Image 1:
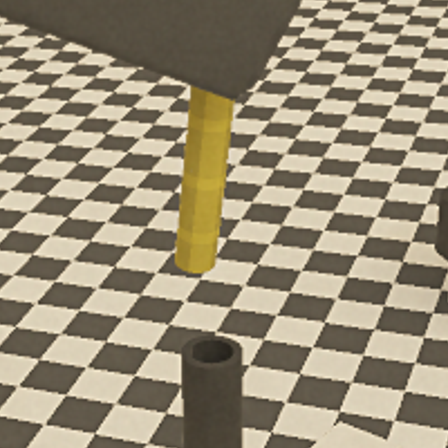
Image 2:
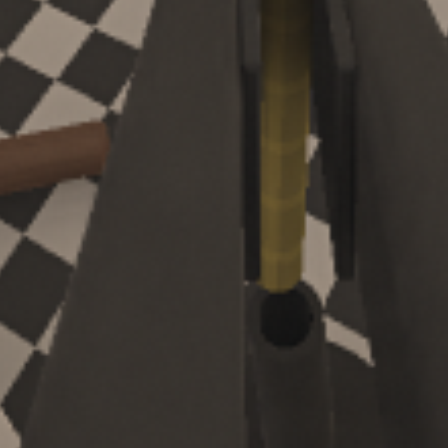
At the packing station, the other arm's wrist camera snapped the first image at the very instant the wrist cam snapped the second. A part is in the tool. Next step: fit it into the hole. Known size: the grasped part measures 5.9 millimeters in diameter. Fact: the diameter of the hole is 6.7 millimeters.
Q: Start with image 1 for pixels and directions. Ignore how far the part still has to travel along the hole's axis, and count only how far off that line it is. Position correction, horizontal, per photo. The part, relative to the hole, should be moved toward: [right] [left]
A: Right

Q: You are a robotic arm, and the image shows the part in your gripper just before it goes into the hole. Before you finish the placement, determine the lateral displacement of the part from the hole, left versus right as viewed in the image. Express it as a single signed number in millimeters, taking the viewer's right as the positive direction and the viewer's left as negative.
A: -2.3 mm

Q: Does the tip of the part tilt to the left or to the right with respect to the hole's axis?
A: left

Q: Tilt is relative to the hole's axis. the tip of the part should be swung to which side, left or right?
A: right

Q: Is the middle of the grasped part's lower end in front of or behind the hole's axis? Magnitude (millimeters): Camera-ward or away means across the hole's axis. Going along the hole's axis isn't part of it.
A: in front, 0.5 mm

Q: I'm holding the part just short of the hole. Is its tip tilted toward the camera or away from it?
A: Away from the camera.

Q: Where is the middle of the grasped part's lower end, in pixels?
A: [195, 261]

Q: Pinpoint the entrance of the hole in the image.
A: [212, 351]

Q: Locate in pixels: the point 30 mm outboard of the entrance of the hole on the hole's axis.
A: [210, 166]

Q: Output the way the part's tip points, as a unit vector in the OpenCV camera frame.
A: [-0.06, 0.79, 0.61]

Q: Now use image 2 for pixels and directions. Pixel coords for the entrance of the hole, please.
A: [285, 317]

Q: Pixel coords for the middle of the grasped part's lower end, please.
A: [277, 264]

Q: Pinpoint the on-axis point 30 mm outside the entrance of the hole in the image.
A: [267, 166]

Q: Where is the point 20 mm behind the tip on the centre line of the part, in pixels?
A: [280, 140]

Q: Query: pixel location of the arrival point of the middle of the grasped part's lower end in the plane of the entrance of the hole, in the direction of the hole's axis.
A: [286, 339]

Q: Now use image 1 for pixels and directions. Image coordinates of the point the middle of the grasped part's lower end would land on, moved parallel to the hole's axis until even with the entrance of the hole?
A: [196, 353]
